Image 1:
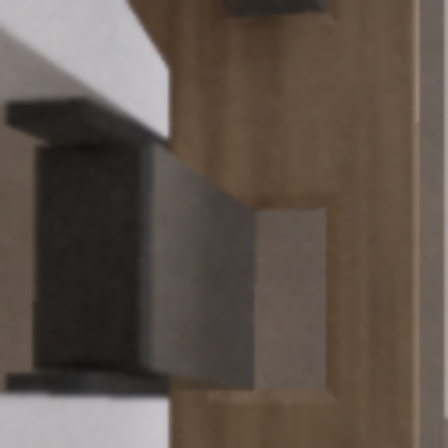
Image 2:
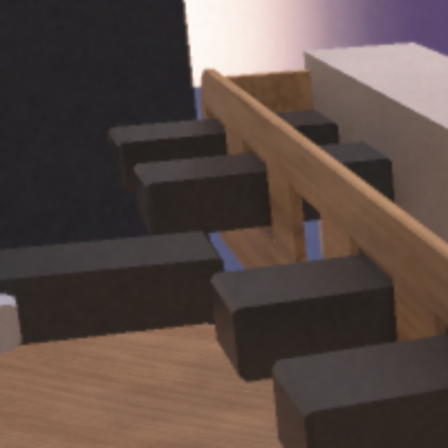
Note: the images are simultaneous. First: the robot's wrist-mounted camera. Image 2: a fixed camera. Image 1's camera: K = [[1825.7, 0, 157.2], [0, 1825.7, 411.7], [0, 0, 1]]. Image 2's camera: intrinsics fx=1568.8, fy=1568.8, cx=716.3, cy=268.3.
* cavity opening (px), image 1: (273, 298)
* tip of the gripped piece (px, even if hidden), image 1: (209, 302)
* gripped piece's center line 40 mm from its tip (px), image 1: (105, 261)
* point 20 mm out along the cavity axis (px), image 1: (232, 285)
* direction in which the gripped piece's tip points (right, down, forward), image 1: [0.25, 0.03, 0.97]
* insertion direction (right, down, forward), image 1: [0.27, 0.01, 0.96]
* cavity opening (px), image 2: (307, 238)
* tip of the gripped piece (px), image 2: (217, 274)
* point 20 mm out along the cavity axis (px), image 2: (182, 254)
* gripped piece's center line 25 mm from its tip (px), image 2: (50, 292)
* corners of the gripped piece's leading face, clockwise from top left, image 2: (207, 236), (224, 261), (228, 314), (212, 287)
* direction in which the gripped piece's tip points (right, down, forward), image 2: [0.90, -0.11, 0.41]
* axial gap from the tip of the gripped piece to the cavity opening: 15.0 mm
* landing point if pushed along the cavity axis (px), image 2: (311, 262)
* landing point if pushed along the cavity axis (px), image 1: (241, 311)
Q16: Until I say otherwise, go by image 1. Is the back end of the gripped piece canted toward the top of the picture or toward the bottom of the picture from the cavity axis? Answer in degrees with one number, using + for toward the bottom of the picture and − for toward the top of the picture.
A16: -1
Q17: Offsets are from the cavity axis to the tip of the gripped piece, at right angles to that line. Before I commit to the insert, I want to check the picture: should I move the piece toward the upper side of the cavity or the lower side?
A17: Move it toward the upper side in the picture.
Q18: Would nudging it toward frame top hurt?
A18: No
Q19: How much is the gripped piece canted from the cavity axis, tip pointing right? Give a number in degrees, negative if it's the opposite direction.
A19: -1
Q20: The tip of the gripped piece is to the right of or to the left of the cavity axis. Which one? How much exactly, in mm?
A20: left, 3.7 mm
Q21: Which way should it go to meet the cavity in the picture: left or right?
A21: Right
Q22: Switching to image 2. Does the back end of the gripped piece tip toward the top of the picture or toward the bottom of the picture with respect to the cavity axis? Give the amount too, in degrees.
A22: up, 2°
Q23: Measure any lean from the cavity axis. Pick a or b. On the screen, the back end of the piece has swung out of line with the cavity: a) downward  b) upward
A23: b
